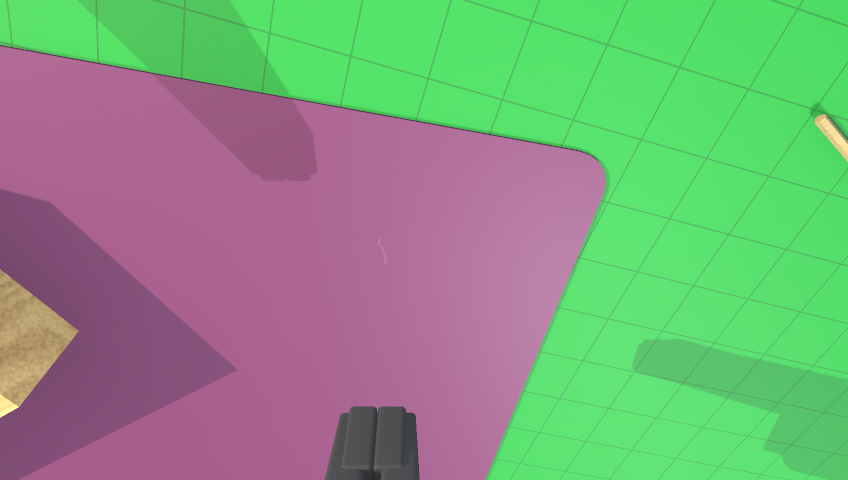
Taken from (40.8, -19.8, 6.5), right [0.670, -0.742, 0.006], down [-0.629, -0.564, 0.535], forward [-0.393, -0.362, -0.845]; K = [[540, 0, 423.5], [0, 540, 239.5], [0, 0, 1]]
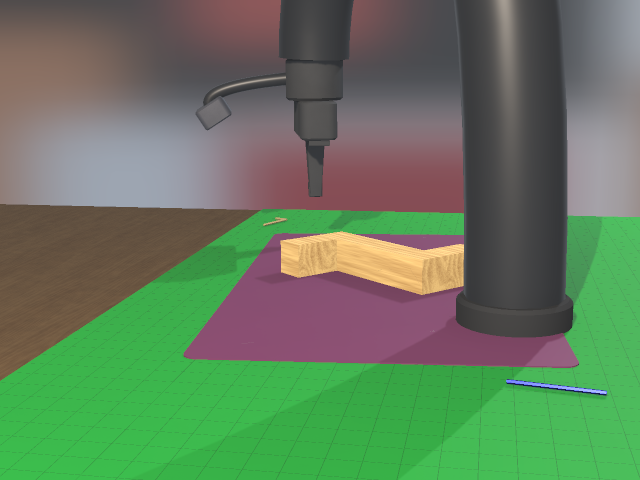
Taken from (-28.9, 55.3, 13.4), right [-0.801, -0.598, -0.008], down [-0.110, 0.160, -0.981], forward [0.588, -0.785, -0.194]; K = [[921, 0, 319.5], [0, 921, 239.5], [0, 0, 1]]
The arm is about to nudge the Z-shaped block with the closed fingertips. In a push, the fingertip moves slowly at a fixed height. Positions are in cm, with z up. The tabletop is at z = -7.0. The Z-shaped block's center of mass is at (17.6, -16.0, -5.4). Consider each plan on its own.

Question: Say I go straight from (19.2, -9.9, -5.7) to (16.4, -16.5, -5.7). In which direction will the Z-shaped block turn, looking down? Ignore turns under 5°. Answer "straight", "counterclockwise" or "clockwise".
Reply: counterclockwise

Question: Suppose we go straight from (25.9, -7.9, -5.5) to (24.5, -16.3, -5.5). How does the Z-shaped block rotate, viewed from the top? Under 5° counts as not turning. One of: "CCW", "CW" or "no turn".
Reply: CW
